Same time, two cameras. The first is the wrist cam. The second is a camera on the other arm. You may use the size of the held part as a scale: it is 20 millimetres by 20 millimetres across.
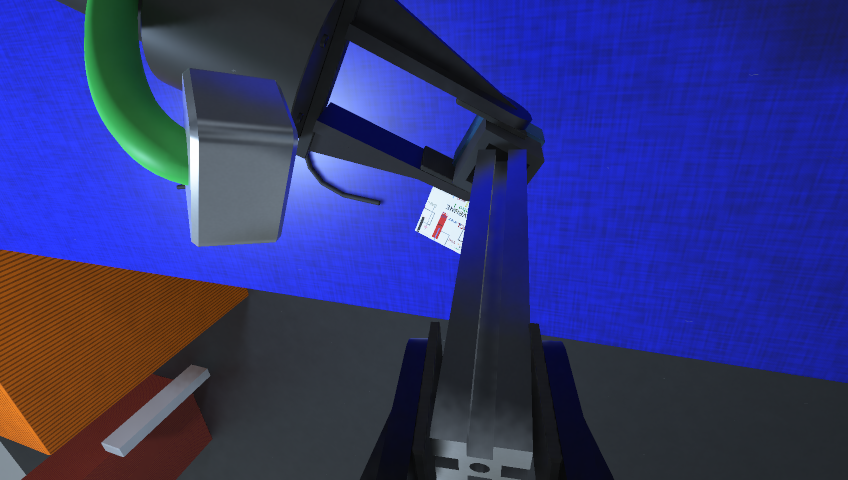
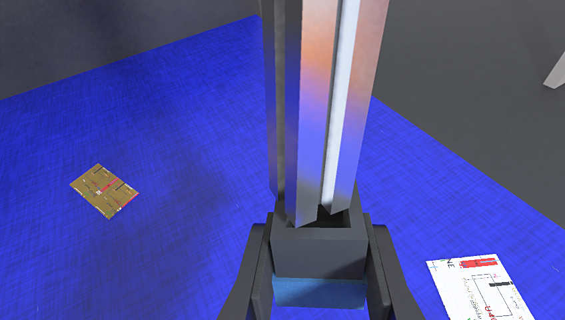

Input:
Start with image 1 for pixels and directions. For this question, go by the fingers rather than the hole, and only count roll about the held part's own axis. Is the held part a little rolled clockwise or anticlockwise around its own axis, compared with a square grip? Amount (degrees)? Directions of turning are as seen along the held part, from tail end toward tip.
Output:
Clockwise, 1°
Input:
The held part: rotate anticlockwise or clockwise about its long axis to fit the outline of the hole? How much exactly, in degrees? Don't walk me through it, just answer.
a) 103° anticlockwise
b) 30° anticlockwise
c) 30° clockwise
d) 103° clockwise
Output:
c
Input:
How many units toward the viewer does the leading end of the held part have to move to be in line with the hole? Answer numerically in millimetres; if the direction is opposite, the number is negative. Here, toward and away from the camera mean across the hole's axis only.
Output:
-3
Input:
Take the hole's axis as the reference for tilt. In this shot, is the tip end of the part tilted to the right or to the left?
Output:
It's tilted to the right.
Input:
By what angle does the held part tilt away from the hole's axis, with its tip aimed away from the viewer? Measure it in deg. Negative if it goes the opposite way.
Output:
-4
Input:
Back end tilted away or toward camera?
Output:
away
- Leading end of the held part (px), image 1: (501, 170)
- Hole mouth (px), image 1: (497, 172)
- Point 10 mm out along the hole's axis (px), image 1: (497, 183)
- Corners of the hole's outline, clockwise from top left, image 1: (489, 142), (529, 165), (504, 200), (465, 180)
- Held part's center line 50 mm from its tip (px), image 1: (496, 241)
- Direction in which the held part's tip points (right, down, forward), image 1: [0.18, -0.62, 0.76]
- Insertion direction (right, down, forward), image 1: [0.14, -0.57, 0.81]
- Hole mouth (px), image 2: (317, 204)
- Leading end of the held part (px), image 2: (307, 197)
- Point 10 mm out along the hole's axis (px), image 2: (316, 182)
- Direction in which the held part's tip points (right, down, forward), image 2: [0.00, 0.81, 0.58]
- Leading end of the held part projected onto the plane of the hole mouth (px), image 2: (308, 204)
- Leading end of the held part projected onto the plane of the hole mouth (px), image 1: (501, 167)
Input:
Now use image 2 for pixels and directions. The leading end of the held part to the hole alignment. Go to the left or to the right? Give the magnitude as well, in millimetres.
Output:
Right, 3 mm
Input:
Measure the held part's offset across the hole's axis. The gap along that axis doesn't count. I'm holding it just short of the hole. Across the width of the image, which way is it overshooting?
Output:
To the left.
